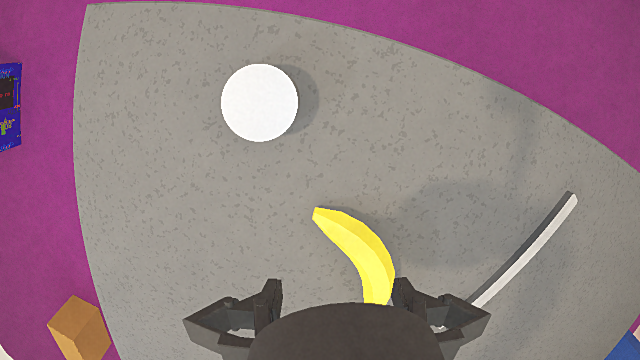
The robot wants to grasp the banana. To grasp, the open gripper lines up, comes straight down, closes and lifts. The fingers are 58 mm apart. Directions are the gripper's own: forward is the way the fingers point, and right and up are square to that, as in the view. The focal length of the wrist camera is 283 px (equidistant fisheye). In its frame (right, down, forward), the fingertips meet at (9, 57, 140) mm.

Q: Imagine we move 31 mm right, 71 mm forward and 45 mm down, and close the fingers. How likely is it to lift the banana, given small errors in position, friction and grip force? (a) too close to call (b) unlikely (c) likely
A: c
